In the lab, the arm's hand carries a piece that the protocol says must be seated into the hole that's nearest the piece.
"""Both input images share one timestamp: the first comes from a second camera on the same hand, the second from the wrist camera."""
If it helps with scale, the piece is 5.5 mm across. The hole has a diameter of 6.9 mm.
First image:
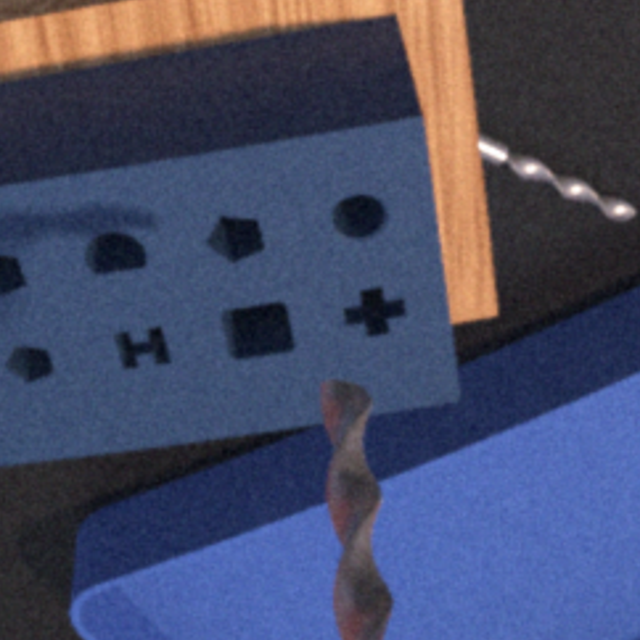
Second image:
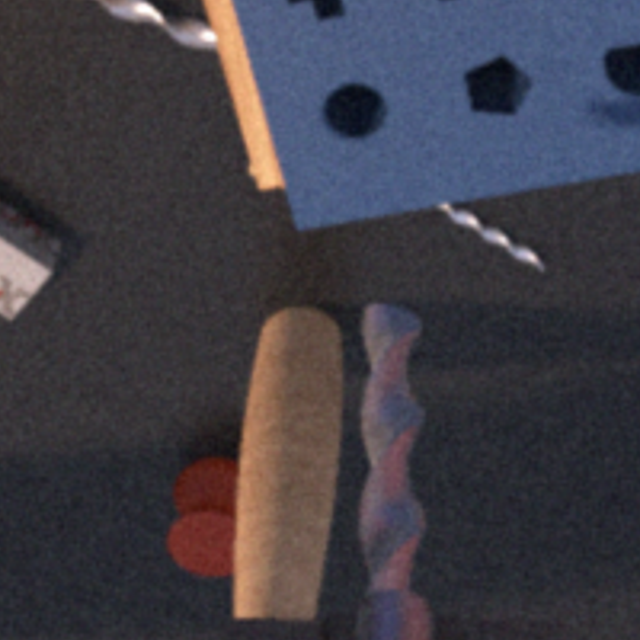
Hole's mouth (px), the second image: (355, 112)
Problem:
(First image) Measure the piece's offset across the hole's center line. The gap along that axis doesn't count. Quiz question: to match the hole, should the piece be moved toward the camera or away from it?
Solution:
Away from it
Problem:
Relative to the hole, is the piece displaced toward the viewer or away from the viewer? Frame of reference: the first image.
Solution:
Toward the viewer
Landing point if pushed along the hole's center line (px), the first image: (323, 201)
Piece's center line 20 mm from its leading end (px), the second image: (393, 451)
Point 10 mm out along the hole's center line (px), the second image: (352, 157)
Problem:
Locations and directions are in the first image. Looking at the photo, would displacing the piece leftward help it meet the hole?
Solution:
No
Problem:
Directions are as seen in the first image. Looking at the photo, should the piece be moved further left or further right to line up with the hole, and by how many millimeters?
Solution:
Further right, 4.2 mm
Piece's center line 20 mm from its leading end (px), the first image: (357, 527)
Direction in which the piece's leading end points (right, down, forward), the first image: [0.03, -0.45, 0.89]
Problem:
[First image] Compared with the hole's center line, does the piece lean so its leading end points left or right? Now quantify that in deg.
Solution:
1° right
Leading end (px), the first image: (345, 390)
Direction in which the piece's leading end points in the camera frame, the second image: [-0.02, -0.60, 0.80]
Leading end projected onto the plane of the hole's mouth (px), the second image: (398, 133)
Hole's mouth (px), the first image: (358, 218)
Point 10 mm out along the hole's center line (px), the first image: (366, 265)
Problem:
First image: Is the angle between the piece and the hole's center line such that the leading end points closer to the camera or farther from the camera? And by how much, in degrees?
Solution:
0°
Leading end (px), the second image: (392, 316)
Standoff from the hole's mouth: 35.8 mm
